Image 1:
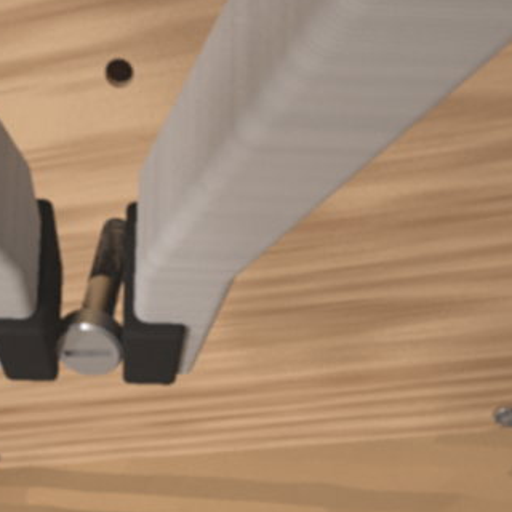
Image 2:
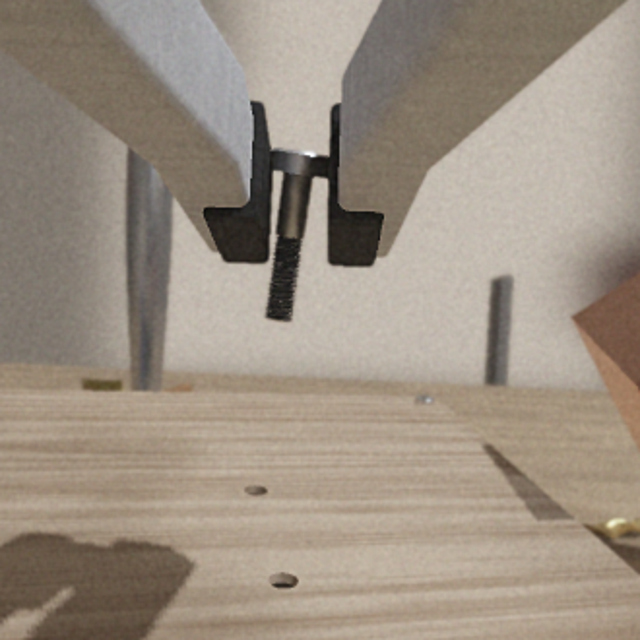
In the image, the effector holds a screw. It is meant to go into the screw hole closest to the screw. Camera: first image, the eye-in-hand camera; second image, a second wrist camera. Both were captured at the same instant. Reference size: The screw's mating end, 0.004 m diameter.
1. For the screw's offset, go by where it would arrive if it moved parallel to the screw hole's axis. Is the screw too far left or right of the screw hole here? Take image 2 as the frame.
left
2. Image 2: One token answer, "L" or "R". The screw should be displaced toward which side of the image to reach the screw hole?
R
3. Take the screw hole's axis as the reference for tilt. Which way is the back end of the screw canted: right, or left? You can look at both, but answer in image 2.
It's canted right.
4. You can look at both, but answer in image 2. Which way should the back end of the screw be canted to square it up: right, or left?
It should be canted left.
